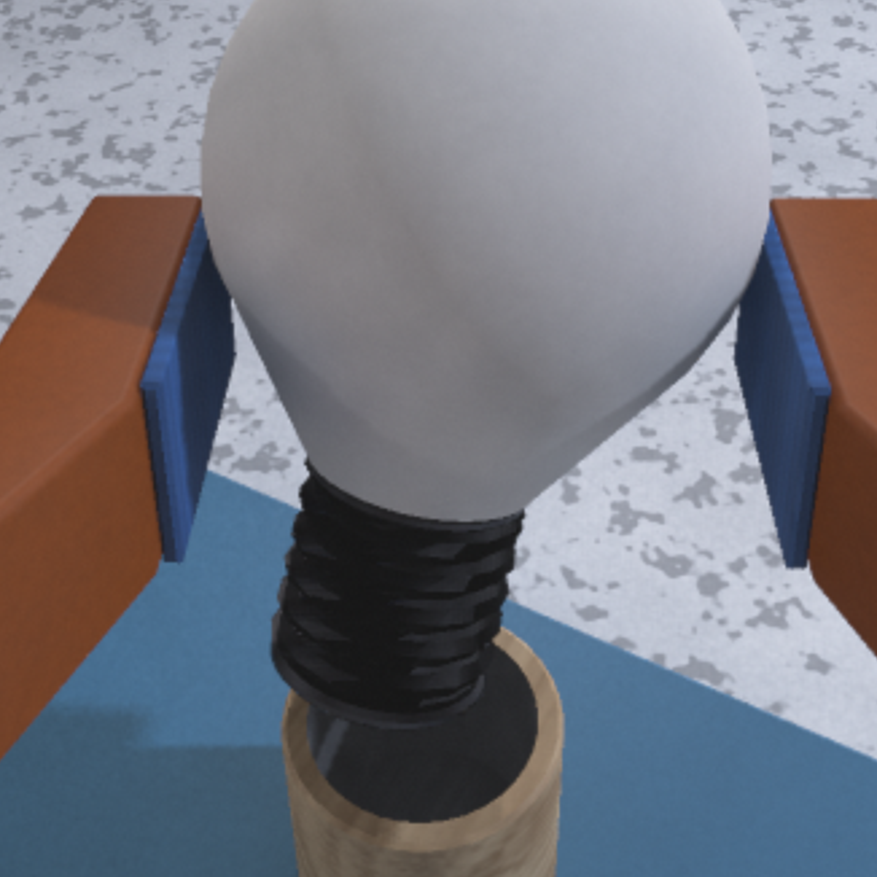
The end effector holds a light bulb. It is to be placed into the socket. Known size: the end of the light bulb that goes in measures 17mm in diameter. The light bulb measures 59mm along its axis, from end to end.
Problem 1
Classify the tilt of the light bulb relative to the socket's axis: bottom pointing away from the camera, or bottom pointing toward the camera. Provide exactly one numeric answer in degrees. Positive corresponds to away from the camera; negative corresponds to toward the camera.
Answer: -21
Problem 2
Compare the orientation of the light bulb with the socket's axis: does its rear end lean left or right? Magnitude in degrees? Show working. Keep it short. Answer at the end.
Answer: Bottom at (376, 667)
30 mm back along its center line: (457, 296)
If it were straight, that would be at (357, 372)
The difference has a component of 105.5 px right
At about 14.94 px/mm, that's 105.5 / 14.94 = 7.1 mm
Its rear end leans asin(7.1 / 30) = 14° that way, so its bottom points left
So: right, 14°
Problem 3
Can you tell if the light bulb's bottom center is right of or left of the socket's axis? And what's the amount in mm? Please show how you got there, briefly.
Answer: Bottom at (376, 667), socket at (422, 716)
Gap along the axis ≈ 3.3 mm
Pushed straight in, it lands at (377, 694)
Its miss has a component of 43.4 px left
Scale that way ≈ 13.14 px/mm
Offset = 43.4 / 13.14 = 3.3 mm
So: left, 3.3 mm
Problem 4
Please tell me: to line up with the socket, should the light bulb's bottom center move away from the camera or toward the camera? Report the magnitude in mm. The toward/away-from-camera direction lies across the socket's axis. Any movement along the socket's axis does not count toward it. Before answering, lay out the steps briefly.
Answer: Bottom at (376, 667), socket at (422, 716)
Gap along the axis ≈ 3.3 mm
Pushed straight in, it lands at (377, 694)
Its miss has a component of 24.7 px away from the camera
Scale that way ≈ 11.21 px/mm
Offset = 24.7 / 11.21 = 2.2 mm
So: toward, 2.2 mm
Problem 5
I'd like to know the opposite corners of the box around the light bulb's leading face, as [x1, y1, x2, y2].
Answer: [275, 612, 475, 729]
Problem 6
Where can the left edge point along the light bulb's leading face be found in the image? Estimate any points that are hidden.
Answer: (275, 652)
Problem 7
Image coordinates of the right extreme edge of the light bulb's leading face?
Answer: (475, 682)
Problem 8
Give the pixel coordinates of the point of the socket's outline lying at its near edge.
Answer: (429, 822)
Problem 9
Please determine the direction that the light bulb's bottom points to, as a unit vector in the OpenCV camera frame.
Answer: [-0.20, 0.95, 0.26]
